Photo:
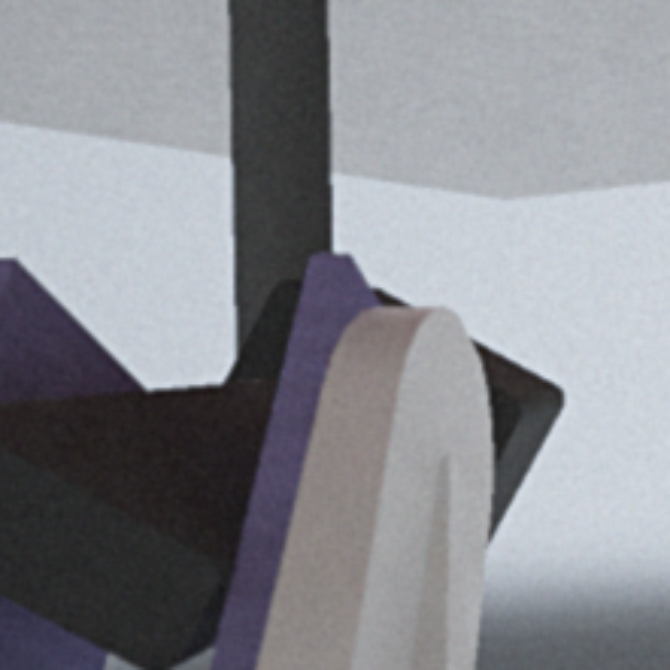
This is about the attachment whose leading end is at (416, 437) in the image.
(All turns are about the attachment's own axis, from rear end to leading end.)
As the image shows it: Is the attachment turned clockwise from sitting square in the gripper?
Yes
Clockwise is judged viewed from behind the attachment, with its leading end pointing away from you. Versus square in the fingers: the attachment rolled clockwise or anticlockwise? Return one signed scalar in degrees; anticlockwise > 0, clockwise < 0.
-30
